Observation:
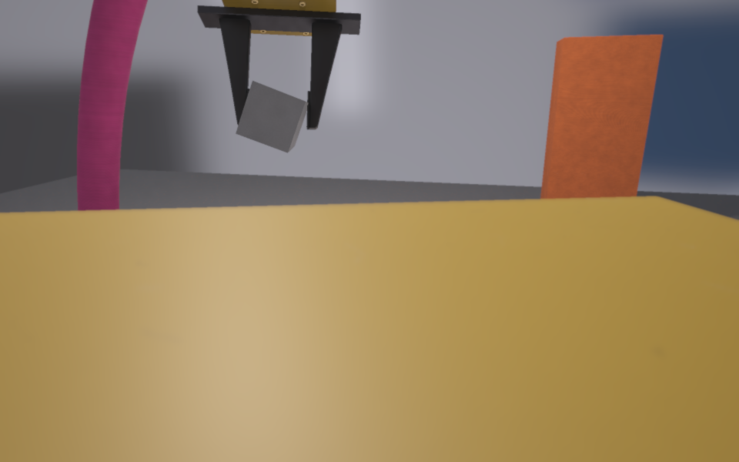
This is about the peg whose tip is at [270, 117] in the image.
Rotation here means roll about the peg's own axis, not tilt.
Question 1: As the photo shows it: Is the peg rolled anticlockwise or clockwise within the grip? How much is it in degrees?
19 degrees clockwise
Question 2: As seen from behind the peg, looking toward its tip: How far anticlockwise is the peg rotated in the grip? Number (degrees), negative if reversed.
19
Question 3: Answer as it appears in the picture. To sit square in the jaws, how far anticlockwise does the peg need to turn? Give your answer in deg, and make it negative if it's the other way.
19
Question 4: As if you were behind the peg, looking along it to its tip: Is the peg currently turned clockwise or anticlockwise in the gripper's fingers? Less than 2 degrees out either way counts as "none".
anticlockwise
